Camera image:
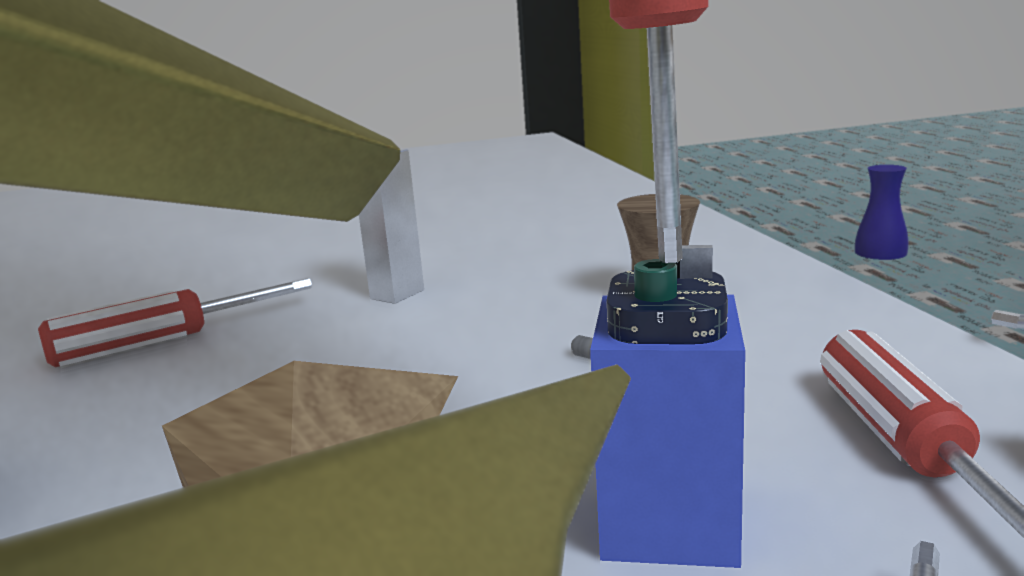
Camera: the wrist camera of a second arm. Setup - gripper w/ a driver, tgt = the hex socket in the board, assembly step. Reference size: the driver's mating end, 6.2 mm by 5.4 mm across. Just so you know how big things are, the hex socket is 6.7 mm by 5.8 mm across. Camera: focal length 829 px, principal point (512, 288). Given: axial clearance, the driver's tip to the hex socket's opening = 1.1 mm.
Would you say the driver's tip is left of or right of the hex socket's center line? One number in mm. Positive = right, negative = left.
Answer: 4
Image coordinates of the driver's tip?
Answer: (670, 260)
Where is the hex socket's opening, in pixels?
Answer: (655, 265)
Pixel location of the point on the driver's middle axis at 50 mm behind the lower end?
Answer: (661, 68)
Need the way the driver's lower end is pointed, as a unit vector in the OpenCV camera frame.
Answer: [0.11, 0.94, 0.33]
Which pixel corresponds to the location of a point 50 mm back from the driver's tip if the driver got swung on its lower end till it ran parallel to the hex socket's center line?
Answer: (668, 67)
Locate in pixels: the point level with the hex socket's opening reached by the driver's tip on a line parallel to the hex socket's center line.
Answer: (670, 264)
